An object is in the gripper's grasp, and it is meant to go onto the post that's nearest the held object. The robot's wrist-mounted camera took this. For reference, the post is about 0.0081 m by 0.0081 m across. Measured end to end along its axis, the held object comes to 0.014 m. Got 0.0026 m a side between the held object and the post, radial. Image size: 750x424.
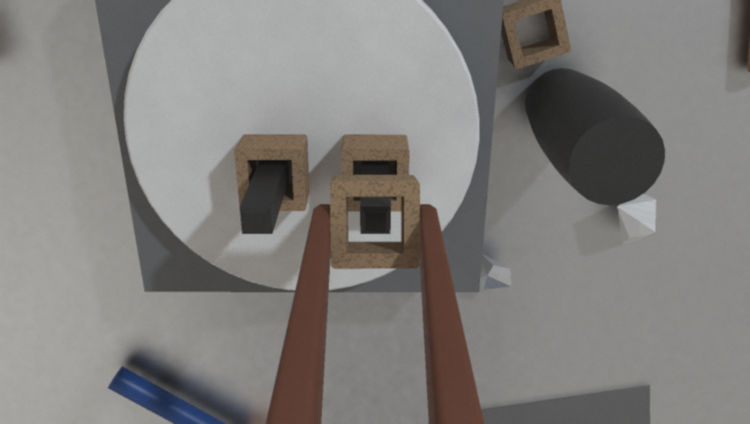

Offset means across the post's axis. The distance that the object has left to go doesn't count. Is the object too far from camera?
No

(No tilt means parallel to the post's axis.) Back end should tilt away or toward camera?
away

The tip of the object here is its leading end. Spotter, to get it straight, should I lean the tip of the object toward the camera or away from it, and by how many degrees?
Toward the camera, 16°
